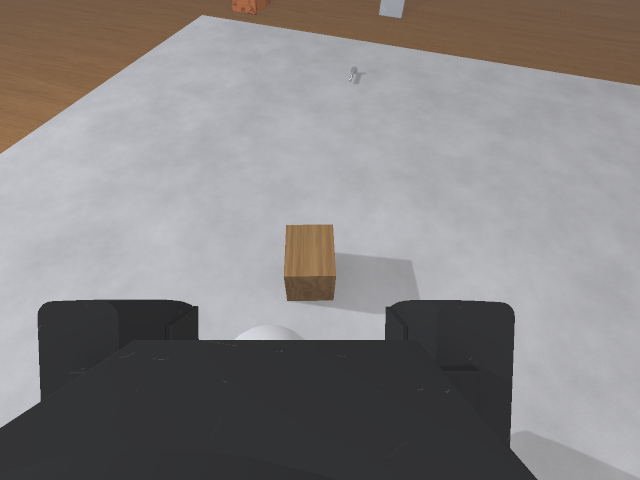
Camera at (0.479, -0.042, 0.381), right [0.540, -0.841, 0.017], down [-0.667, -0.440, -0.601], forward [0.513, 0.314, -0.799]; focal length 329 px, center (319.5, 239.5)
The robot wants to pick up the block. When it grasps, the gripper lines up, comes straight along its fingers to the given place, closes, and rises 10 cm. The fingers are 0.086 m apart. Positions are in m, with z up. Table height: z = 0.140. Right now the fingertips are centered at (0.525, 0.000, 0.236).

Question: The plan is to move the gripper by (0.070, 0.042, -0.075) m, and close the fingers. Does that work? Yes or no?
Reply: Yes

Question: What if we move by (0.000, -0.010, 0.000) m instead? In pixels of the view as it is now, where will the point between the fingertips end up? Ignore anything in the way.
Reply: (309, 334)

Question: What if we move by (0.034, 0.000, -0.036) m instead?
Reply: (328, 302)
